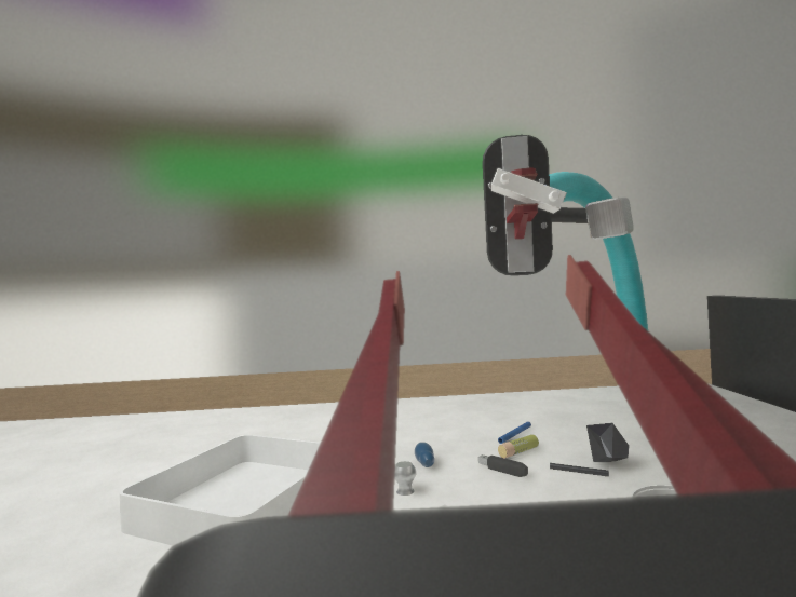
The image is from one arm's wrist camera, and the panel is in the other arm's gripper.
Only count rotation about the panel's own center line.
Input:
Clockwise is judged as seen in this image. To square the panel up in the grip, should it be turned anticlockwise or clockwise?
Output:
Anticlockwise
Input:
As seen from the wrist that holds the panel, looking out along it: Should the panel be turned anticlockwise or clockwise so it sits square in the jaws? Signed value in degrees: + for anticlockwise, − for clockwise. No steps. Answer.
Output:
-25
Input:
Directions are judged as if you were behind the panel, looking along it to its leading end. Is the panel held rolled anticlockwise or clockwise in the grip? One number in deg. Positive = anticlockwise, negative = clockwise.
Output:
+25
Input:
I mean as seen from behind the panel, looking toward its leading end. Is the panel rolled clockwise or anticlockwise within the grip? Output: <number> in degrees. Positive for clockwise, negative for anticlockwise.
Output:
-25
